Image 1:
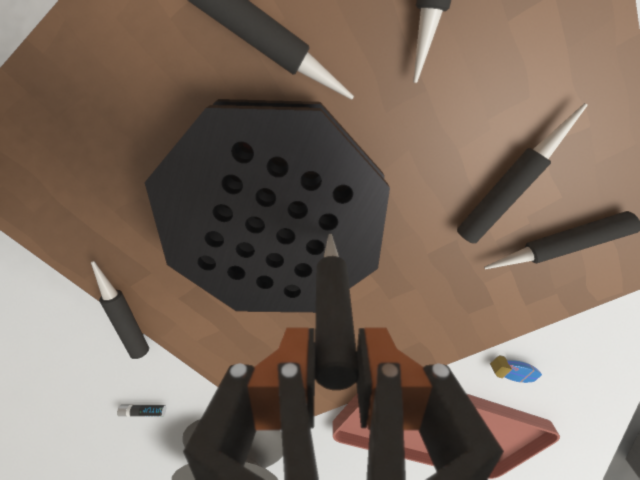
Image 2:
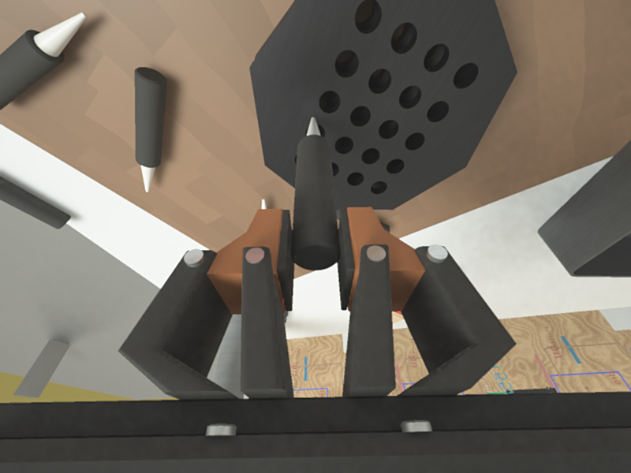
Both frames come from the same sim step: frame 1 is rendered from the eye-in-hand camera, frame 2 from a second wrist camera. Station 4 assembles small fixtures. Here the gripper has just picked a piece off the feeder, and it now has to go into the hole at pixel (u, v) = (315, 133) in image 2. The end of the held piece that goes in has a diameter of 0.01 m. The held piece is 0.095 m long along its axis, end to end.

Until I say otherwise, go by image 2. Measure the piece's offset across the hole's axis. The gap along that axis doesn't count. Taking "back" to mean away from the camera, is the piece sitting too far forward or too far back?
too far forward
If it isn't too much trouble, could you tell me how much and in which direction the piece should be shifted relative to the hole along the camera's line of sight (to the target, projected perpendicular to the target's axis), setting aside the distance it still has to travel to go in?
8.6 mm away from the camera
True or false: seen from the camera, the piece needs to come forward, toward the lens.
False
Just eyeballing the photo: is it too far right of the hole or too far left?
It's too far left.
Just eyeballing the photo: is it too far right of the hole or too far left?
It's too far left.
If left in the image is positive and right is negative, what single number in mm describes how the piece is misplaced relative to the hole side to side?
+1.2 mm
